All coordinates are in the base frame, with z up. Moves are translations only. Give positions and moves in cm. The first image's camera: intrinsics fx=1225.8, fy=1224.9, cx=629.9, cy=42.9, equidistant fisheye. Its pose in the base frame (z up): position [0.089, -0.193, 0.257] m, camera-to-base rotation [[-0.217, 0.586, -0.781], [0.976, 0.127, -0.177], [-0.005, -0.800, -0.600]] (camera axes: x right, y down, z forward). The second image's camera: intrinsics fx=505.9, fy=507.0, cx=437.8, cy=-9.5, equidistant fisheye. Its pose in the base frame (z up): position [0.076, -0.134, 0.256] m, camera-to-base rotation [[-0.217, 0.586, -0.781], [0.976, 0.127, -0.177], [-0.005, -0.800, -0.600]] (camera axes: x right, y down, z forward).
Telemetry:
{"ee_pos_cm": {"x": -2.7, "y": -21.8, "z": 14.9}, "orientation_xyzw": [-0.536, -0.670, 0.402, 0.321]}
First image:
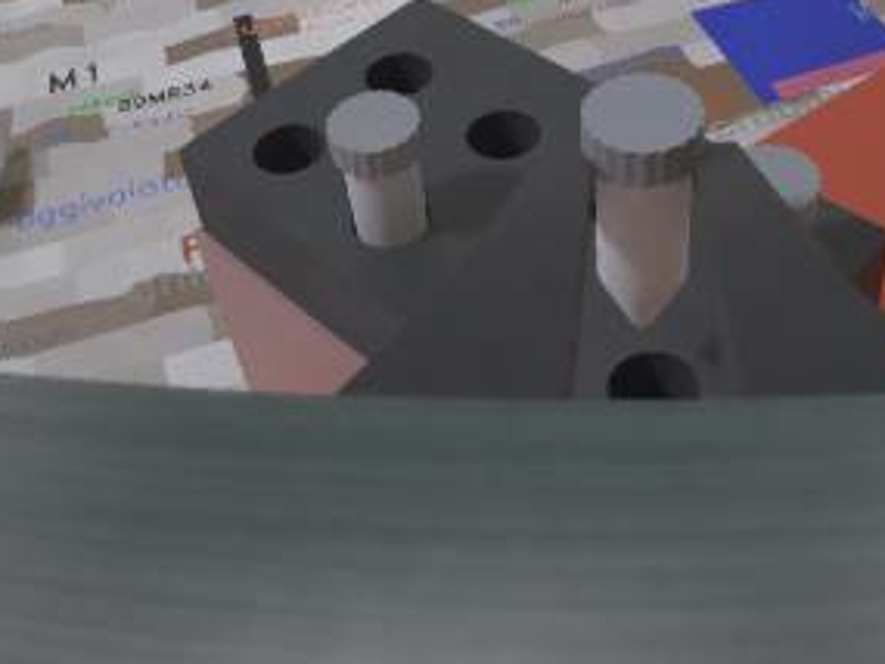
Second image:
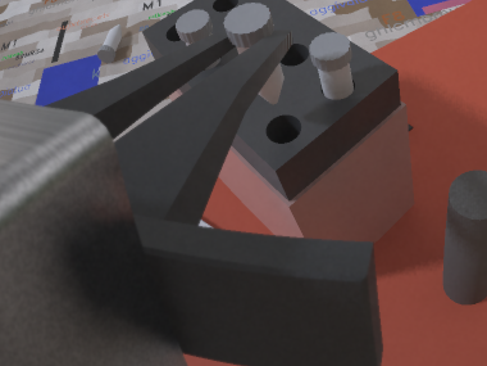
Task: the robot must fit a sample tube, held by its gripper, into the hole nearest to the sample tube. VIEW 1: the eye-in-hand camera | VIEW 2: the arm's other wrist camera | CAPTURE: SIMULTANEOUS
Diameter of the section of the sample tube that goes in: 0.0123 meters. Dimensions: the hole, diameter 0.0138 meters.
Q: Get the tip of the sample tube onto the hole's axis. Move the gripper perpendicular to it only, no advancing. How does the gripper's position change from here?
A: {"x": 0.3, "y": 0.2, "z": 0.0}
